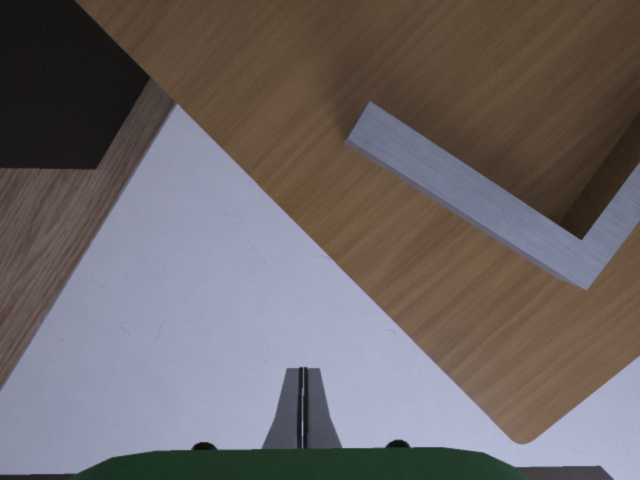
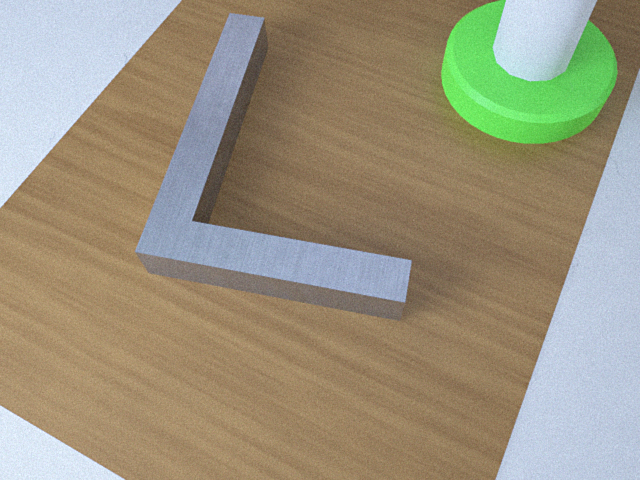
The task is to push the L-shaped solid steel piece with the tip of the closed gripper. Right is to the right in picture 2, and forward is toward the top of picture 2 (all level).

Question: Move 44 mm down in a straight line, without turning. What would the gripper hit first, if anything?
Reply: Nothing
